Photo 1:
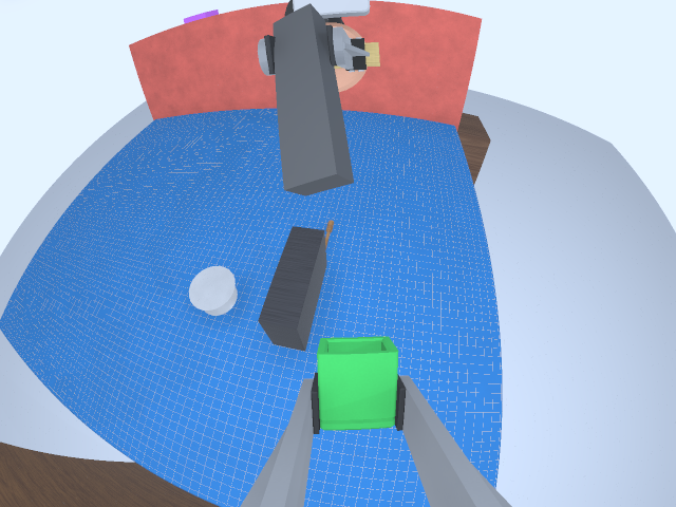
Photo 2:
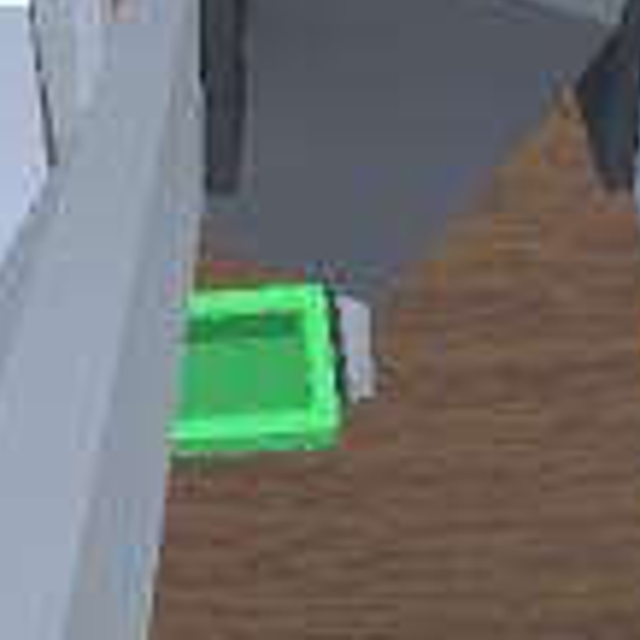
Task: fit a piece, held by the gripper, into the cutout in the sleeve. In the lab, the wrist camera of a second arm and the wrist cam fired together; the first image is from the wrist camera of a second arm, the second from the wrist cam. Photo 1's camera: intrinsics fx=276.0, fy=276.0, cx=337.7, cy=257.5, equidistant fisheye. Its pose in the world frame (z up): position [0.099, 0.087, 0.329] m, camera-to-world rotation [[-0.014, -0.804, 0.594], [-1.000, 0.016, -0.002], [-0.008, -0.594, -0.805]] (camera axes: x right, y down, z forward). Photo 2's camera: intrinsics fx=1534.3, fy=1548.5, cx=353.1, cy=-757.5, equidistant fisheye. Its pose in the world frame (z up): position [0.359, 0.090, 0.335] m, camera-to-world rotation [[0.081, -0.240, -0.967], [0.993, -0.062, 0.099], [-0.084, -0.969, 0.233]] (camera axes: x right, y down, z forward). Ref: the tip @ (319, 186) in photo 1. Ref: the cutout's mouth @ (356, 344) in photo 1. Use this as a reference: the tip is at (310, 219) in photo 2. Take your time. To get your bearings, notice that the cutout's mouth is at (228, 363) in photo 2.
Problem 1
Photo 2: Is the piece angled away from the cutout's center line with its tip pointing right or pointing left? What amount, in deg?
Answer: Left, 6.9 degrees
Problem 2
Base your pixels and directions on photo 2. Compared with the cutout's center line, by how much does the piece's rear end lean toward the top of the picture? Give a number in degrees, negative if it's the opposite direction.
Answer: 0.6
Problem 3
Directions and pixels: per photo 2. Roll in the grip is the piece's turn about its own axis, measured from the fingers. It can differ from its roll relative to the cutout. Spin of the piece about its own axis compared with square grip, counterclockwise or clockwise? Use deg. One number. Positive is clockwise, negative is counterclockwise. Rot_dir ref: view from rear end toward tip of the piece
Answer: 19.7
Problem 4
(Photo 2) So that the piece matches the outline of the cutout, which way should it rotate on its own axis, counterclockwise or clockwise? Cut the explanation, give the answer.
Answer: Counterclockwise
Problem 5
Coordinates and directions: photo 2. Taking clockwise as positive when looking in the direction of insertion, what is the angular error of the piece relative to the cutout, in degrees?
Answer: 26.5°
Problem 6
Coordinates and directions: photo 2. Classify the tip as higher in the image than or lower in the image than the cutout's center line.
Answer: Higher
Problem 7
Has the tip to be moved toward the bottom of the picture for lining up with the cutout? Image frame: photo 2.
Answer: Yes
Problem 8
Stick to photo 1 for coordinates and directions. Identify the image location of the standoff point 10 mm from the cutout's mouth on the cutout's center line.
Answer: (356, 321)
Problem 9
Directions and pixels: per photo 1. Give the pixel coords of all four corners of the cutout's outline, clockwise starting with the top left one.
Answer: (328, 339), (381, 338), (388, 349), (327, 351)
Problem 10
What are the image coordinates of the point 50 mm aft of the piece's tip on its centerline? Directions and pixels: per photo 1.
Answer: (306, 83)
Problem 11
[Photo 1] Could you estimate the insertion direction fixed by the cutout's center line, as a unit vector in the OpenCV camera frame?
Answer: [0.02, 1.00, -0.02]
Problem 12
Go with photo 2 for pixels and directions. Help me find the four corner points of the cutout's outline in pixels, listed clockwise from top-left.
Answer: (146, 318), (301, 308), (312, 407), (153, 417)
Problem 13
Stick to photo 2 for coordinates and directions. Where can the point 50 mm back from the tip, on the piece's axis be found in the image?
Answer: (373, 92)
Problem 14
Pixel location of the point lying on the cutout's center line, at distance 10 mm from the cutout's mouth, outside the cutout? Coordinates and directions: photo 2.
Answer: (224, 355)
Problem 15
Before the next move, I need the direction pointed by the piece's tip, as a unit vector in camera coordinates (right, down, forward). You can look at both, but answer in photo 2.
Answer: [-0.14, 0.76, 0.64]
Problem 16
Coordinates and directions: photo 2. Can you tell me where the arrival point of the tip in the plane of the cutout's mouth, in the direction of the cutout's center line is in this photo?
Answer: (312, 306)
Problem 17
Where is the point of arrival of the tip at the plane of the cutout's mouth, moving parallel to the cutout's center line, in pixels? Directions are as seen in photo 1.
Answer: (322, 351)
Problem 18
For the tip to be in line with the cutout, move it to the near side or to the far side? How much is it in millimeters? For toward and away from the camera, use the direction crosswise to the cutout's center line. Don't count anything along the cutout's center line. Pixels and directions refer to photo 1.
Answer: Far side, 8.3 mm
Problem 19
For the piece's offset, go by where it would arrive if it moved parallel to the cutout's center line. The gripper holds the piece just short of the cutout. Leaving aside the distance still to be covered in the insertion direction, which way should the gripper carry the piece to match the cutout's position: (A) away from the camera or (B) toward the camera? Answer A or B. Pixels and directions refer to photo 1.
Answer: A
